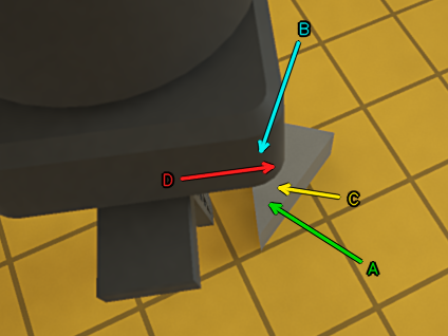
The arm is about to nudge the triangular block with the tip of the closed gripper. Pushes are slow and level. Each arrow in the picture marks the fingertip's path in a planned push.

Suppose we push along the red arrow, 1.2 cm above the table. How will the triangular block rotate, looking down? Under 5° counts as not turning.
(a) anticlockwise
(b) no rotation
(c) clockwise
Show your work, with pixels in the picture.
The push goes from (182, 178) to (272, 166).
In the picture, it goes mostly right.
The center of mass is at (279, 169).
The push's line passes through the center of mass.
Pushing right, through the center of mass, slides it with almost no turn.
Answer: b
